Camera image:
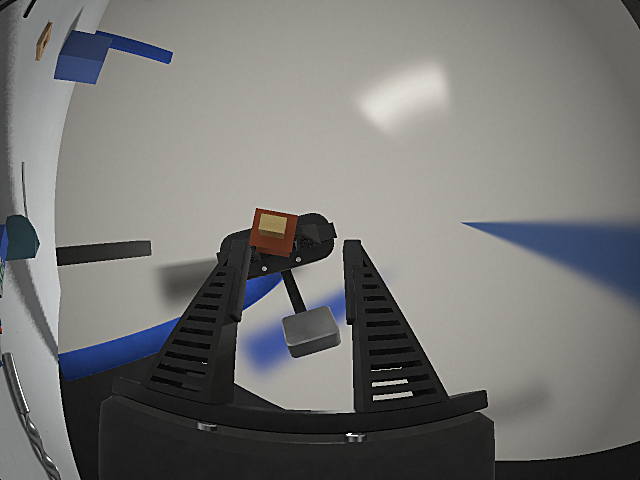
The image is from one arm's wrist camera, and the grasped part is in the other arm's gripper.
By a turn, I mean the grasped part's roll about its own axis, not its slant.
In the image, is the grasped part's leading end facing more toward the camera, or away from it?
Toward

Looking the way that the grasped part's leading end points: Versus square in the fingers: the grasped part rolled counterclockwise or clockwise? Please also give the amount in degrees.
Counterclockwise, 25°
